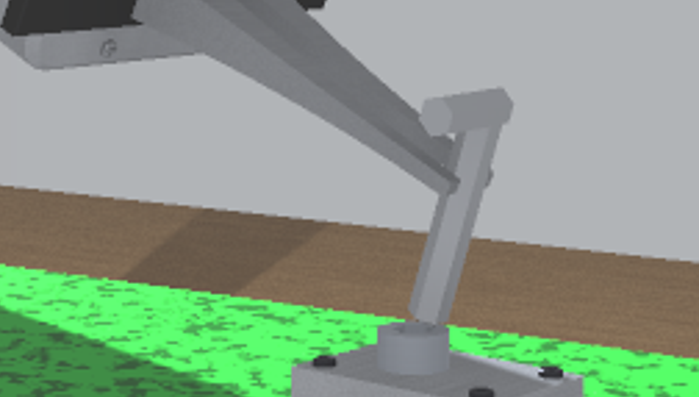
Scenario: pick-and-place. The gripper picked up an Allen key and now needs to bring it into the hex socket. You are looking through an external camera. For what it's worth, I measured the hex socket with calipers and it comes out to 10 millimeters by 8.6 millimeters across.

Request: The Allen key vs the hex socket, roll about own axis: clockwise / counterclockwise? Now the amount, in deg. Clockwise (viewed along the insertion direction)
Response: Hard to tell from this view: probably between 25° clockwise and 7° counterclockwise. A closer look or another angle would help.

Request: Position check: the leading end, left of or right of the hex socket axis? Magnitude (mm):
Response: right, 3.2 mm

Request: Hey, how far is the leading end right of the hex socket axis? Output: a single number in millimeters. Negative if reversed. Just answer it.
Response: 3.2

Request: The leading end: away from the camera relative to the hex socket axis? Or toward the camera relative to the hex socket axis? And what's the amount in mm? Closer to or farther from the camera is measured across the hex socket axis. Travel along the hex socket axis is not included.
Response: Unclear from this view: probably between 5.0 mm toward and 8.0 mm away. A closer look or another angle would help.

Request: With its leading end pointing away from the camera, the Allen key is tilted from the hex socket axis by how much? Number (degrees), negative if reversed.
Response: 12
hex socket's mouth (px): (413, 329)
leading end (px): (427, 317)
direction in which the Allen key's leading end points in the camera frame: [-0.23, 0.95, 0.22]
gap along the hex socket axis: 3.0 mm
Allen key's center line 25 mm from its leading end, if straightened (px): (427, 210)
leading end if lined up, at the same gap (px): (413, 316)
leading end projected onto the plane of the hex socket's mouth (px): (427, 330)
